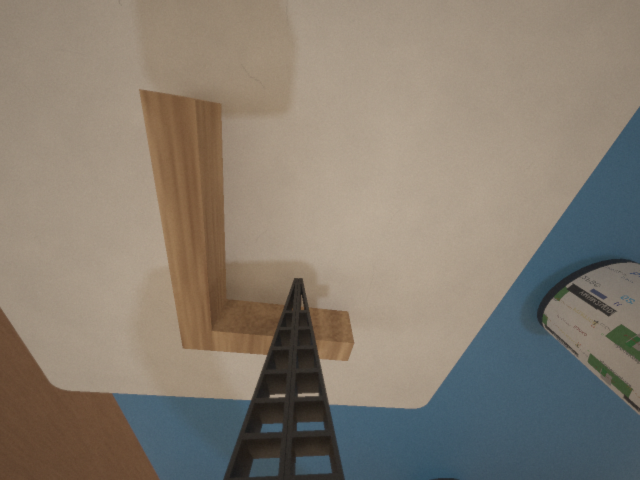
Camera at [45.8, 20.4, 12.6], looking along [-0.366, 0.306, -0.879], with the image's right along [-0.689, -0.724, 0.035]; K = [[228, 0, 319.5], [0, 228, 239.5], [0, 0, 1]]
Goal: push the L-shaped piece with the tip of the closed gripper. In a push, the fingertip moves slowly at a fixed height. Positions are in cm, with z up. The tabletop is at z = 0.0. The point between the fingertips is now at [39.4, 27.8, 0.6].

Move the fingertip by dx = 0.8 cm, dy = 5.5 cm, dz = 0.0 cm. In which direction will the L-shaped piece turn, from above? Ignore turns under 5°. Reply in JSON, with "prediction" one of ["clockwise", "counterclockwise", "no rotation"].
{"prediction": "clockwise"}

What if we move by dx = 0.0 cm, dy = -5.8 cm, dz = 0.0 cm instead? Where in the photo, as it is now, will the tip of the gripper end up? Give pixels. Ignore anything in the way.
[368, 228]

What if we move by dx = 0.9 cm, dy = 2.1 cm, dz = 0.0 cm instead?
[267, 294]

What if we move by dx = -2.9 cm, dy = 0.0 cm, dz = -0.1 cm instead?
[327, 305]
